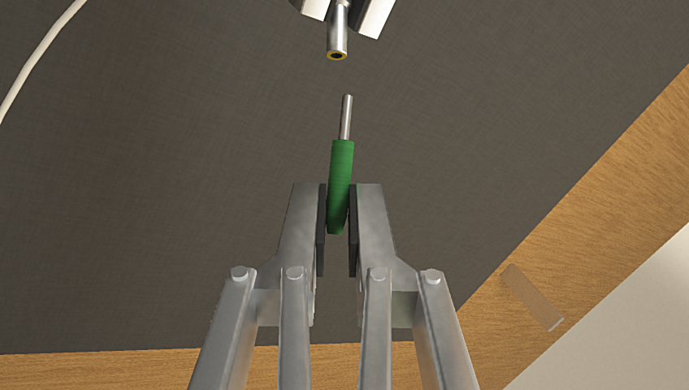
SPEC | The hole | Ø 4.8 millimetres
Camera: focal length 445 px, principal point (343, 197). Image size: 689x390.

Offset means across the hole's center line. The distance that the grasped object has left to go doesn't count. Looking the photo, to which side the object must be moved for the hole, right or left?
Left
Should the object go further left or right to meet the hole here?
left
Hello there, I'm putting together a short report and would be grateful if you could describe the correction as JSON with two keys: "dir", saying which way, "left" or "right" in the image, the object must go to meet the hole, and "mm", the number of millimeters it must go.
{"dir": "left", "mm": 4.6}
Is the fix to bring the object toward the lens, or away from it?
Away from the lens, 2.6 mm.
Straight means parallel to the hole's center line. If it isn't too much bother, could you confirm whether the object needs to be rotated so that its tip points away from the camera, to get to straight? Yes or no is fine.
Yes
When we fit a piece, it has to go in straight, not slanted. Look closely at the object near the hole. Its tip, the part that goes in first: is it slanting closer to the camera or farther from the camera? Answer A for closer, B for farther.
A
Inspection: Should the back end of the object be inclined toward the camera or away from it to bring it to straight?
The back end should be inclined 5° toward the camera.
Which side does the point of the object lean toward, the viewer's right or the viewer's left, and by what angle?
The viewer's right, 5°
